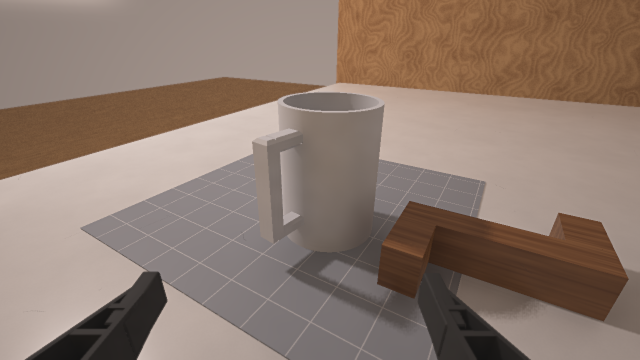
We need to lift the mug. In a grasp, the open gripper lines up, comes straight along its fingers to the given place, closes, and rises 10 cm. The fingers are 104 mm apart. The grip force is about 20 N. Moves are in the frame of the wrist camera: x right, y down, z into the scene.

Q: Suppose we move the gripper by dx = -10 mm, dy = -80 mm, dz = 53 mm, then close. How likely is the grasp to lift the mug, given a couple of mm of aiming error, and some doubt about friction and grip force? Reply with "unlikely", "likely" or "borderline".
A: borderline
